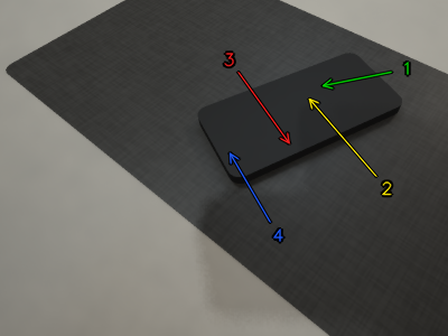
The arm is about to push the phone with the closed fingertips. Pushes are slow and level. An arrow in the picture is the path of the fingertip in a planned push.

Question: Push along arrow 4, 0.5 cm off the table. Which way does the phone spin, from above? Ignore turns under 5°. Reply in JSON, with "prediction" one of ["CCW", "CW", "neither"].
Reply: {"prediction": "CW"}

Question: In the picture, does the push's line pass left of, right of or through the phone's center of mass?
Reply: Left of it

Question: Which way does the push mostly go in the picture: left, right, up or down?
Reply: up

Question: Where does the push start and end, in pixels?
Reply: From [270, 222] to [230, 153]
